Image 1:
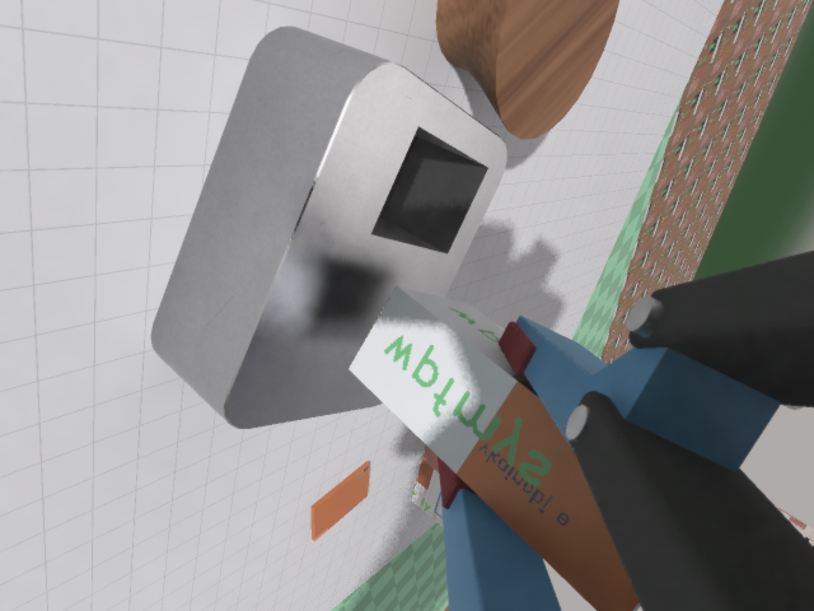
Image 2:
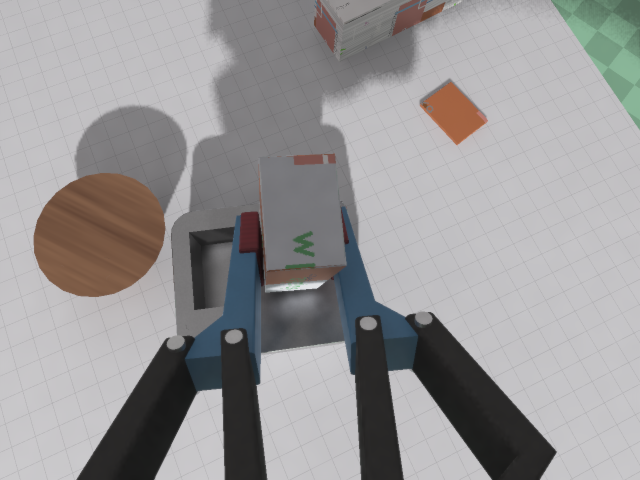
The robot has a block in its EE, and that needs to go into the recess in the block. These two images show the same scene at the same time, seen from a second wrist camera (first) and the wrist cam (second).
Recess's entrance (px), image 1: [434, 198]
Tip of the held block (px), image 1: [412, 333]
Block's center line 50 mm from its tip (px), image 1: [579, 472]
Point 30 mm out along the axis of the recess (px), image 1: [540, 250]
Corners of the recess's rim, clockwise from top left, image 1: [418, 126], [488, 167], [447, 253], [370, 234]
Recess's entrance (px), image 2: [219, 266]
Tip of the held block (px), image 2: [288, 252]
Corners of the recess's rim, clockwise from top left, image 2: [188, 232], [243, 225], [251, 302], [194, 310]
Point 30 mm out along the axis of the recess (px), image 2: [205, 251]
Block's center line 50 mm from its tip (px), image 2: [296, 227]
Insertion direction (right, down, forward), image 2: [-0.03, 0.26, 0.97]
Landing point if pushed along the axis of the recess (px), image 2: [288, 257]
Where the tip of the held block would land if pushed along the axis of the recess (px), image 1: [382, 312]
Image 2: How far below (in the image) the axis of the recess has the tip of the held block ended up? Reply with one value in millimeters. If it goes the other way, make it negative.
-4.3
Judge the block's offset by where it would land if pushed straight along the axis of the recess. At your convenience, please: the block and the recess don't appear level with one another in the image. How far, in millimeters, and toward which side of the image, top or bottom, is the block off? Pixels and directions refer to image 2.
Toward the top, 4.3 mm
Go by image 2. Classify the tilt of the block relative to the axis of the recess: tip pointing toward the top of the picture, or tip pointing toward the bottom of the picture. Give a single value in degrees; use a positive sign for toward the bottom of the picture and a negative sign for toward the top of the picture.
-3.8
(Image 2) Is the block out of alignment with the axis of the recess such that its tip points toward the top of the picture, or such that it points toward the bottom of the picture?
Up
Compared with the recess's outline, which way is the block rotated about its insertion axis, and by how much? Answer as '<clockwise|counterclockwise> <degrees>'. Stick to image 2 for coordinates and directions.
clockwise 2.3
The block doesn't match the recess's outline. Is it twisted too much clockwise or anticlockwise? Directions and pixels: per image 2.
clockwise
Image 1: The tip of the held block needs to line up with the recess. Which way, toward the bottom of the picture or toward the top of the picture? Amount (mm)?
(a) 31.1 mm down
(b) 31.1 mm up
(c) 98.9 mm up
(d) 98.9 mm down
b
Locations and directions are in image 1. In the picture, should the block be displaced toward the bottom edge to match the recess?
No
